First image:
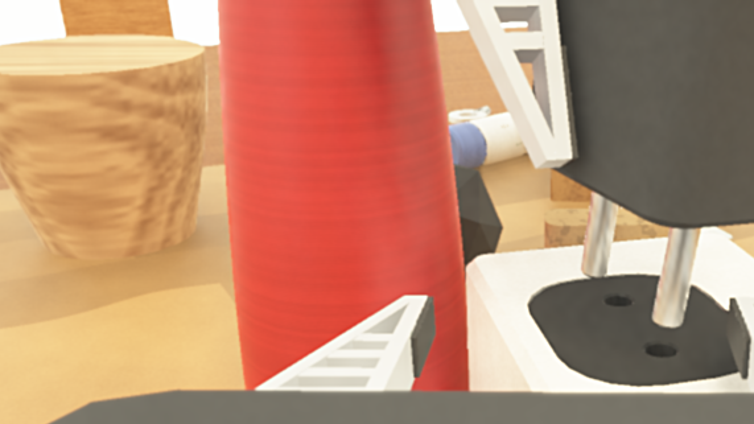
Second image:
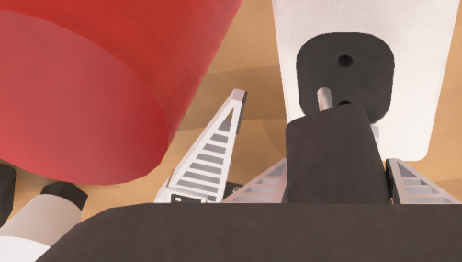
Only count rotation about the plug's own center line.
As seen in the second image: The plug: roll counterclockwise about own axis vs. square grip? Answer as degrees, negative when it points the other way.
16

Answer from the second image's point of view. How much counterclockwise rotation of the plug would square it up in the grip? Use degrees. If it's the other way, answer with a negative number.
-16

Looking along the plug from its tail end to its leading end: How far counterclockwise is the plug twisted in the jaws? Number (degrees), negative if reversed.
16
